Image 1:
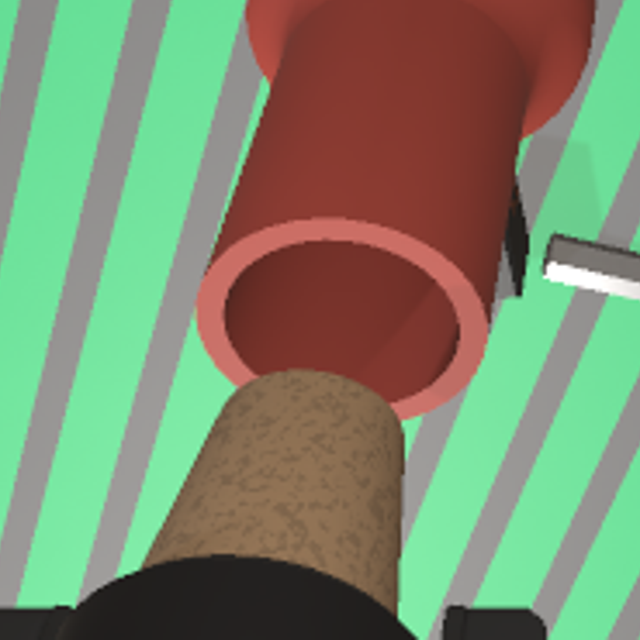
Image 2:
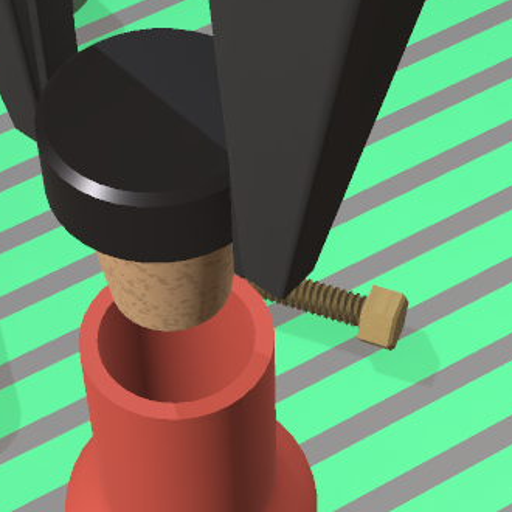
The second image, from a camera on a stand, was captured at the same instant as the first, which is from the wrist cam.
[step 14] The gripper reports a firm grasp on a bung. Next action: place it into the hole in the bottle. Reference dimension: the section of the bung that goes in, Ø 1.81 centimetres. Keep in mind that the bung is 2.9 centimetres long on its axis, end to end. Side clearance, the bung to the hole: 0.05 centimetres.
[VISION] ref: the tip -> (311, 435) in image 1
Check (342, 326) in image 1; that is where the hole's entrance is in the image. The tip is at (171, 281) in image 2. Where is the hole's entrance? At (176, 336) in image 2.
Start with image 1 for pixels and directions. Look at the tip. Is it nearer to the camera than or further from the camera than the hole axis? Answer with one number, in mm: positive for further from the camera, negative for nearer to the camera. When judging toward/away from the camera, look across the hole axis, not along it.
0

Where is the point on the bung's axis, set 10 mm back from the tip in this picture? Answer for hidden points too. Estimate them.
(280, 554)

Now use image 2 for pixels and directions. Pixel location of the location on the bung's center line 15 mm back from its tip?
(163, 197)

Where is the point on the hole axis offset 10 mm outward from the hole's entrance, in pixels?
(171, 285)

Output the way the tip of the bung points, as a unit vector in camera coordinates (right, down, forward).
[0.06, 0.67, 0.74]

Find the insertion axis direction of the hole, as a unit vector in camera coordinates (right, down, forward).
[0.06, 0.67, 0.74]

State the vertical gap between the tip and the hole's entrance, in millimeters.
11 mm

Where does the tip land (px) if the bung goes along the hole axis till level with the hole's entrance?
(176, 335)

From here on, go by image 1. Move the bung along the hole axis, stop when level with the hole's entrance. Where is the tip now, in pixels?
(340, 325)
